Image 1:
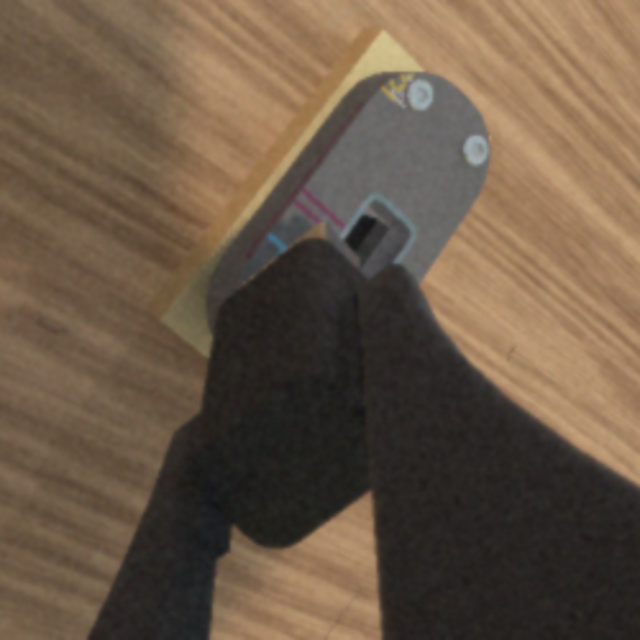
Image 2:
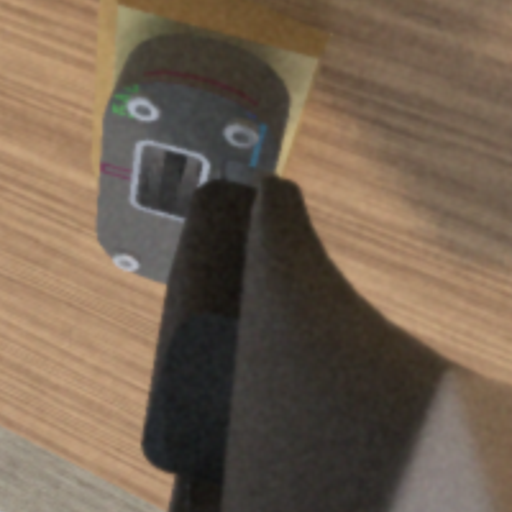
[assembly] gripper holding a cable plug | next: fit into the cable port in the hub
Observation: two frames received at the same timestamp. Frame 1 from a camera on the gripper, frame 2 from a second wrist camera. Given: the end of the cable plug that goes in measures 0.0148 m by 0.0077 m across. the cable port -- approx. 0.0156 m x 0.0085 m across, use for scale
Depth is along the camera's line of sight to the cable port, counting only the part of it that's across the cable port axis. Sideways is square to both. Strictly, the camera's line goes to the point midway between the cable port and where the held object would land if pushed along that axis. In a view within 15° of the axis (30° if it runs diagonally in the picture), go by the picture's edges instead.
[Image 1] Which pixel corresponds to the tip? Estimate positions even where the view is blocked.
(298, 274)

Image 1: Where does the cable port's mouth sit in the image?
(362, 259)

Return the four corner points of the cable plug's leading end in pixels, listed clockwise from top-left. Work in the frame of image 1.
(235, 288), (322, 218), (362, 260), (276, 328)

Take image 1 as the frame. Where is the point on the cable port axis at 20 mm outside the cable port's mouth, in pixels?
(441, 293)

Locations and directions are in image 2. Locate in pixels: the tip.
(236, 216)

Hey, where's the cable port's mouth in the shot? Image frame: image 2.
(168, 182)

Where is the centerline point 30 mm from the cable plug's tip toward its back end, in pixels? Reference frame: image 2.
(229, 383)

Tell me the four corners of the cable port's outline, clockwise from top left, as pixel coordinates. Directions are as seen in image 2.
(142, 142), (204, 159), (191, 220), (135, 204)

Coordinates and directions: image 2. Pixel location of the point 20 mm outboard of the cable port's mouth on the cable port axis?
(122, 317)

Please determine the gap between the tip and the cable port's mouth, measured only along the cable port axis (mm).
7.2 mm

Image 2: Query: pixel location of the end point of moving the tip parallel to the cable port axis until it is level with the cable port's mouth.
(248, 170)

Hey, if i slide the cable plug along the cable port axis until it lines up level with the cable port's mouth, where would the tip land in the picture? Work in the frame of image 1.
(277, 262)

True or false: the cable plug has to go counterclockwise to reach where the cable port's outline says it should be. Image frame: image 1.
True.

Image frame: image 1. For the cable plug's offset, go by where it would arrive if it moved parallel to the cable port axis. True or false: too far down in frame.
True

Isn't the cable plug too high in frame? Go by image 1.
No

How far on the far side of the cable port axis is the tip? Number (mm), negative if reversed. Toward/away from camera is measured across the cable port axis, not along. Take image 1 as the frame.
-11.9

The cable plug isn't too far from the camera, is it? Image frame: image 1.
No, it isn't.

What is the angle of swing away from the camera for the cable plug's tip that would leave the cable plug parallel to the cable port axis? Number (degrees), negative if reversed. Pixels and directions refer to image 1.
-14

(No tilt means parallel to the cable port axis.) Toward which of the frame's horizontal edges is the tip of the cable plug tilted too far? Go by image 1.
Toward the top edge

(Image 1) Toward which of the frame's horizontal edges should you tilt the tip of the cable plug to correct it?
Toward the bottom edge
